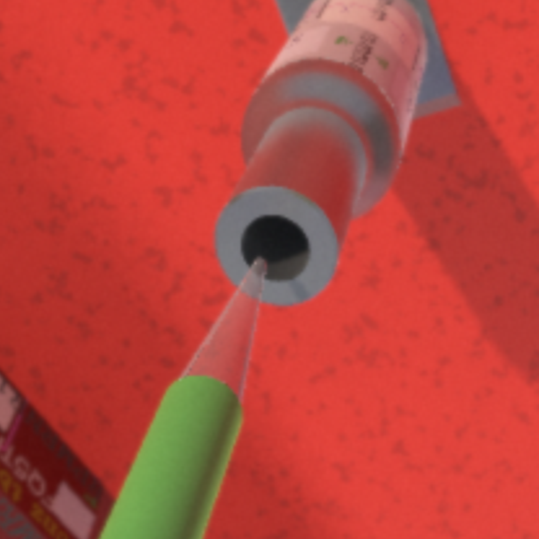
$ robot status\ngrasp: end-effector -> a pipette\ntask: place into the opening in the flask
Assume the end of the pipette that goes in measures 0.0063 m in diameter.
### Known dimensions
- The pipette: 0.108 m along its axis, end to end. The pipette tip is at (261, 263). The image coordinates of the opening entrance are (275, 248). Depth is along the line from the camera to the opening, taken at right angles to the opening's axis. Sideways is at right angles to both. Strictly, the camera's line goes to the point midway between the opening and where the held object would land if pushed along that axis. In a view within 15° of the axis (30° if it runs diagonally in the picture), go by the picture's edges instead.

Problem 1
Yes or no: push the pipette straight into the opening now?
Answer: No. Shift the pipette 0.8 mm right. Then slide it straight in.

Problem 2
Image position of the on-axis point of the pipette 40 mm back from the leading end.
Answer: (187, 449)

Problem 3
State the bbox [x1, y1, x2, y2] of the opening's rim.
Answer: [240, 214, 310, 281]

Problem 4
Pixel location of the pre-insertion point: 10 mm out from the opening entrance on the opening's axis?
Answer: (261, 281)

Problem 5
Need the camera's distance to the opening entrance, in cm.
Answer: 15.7 cm

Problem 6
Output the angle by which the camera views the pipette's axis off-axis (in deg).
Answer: 25.4°

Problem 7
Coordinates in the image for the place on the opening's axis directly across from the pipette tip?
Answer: (268, 265)

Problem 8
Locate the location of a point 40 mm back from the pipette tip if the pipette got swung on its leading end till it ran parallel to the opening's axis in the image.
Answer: (184, 433)

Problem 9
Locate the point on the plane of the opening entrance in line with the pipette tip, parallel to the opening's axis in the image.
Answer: (268, 246)
